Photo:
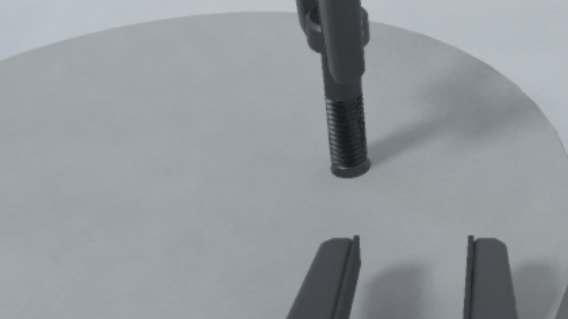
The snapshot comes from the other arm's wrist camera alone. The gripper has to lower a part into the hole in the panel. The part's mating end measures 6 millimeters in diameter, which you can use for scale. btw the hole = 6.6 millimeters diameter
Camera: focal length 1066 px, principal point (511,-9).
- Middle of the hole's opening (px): (350,166)
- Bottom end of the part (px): (349,159)
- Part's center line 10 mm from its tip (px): (344,108)
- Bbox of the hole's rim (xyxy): [330, 154, 371, 178]
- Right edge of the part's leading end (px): (367,157)
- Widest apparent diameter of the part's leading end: 36 px
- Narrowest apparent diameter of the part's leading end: 22 px
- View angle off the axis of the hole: 55°
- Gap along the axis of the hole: 0.0013 m
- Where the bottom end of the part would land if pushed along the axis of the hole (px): (350,165)
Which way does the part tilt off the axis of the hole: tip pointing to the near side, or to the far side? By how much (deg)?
Far side, 2°
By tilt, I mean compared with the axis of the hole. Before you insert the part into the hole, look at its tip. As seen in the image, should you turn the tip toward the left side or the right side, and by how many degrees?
The right side, 2 degrees
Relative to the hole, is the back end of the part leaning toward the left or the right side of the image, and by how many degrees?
Toward the right side, 2 degrees
